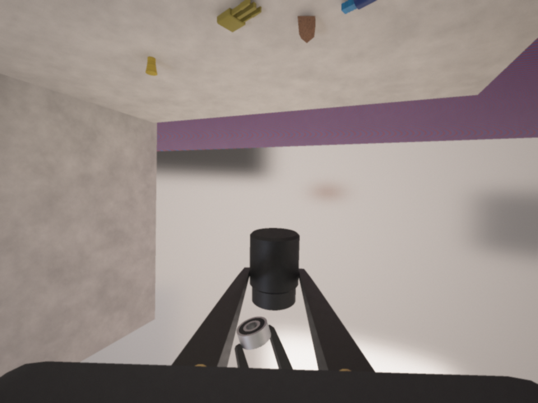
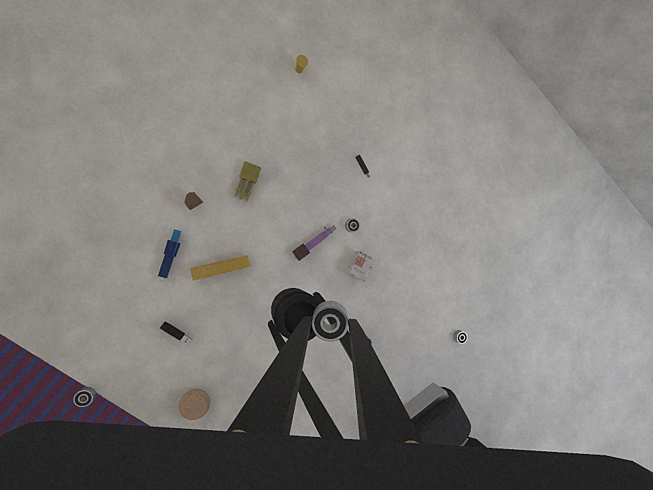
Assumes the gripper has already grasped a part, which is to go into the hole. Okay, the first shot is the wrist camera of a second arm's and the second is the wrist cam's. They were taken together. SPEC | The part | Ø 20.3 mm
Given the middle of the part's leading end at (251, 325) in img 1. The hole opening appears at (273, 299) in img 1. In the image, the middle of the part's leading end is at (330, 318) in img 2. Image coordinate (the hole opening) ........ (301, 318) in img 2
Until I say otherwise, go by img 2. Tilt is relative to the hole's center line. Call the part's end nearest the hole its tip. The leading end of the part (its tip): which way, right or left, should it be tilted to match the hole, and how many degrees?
Left, 15°
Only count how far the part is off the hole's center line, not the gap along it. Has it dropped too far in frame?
No
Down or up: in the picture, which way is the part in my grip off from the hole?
up
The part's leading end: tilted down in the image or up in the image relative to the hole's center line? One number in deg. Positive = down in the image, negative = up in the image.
-9
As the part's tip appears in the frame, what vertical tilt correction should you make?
Tip tilted down
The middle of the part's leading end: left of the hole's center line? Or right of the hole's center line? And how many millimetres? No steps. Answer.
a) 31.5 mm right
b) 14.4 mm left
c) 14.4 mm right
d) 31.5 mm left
c
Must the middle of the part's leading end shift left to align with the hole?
Yes
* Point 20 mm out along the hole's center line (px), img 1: (273, 328)
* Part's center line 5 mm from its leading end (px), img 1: (254, 333)
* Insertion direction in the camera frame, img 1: [0.01, -0.99, -0.11]
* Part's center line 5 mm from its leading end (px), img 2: (330, 321)
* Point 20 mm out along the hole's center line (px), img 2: (306, 324)
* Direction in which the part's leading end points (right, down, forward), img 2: [0.03, -0.10, 0.99]
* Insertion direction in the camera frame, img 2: [-0.23, 0.06, 0.97]
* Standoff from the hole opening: 15.2 mm
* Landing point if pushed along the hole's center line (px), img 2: (324, 314)
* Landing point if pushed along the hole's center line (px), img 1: (251, 303)
